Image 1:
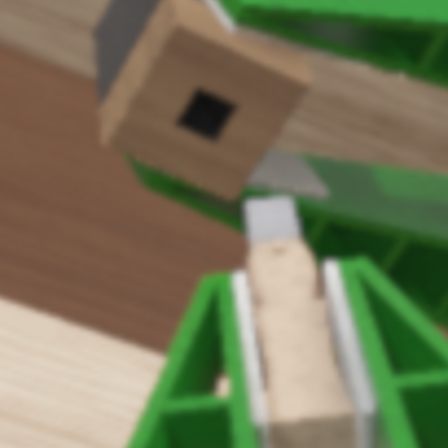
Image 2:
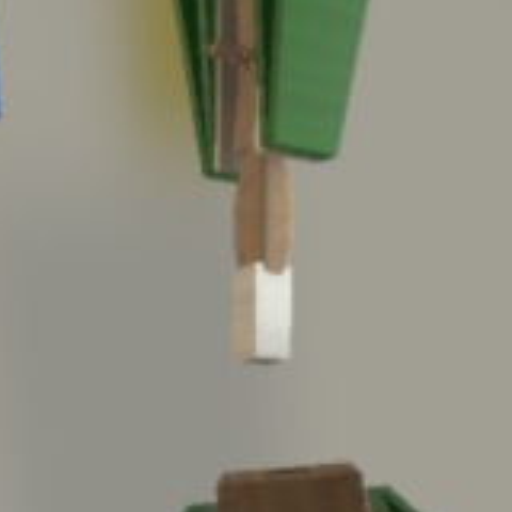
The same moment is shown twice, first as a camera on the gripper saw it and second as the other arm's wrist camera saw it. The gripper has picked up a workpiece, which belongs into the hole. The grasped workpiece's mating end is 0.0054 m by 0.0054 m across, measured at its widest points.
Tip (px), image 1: (269, 218)
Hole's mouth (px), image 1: (206, 115)
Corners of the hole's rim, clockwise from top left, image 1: (197, 85), (239, 105), (215, 143), (173, 124)
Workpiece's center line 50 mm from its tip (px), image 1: (312, 437)
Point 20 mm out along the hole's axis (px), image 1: (222, 195)
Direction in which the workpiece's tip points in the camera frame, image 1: [-0.02, -0.49, 0.87]
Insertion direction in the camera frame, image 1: [-0.08, -0.60, 0.80]
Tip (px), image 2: (261, 361)
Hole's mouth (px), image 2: (287, 471)
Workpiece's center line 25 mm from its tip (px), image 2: (263, 165)
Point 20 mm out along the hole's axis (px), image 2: (277, 326)
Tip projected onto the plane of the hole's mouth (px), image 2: (270, 478)
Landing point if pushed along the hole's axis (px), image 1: (254, 156)
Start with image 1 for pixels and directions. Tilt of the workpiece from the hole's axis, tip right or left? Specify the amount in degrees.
Right, 1 degree
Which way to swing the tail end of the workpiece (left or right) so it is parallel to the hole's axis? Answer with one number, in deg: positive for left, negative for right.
-1
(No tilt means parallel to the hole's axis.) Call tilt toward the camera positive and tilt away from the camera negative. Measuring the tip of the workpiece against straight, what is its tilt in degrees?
-8°
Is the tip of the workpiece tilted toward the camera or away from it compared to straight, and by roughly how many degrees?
Away from the camera, 8°
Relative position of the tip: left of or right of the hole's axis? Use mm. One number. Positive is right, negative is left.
+4.8
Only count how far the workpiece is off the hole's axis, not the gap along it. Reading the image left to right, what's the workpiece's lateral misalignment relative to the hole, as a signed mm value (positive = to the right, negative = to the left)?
+4.8 mm
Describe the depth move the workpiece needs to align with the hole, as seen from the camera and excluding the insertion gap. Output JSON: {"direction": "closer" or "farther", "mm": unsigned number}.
{"direction": "closer", "mm": 7.5}
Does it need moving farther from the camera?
No.
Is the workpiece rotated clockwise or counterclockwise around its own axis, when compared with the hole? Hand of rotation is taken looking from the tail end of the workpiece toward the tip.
Counterclockwise
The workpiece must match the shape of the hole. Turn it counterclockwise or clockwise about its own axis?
Clockwise
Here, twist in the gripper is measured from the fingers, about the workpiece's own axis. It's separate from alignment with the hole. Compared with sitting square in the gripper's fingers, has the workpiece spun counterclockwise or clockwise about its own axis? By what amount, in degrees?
0 degrees
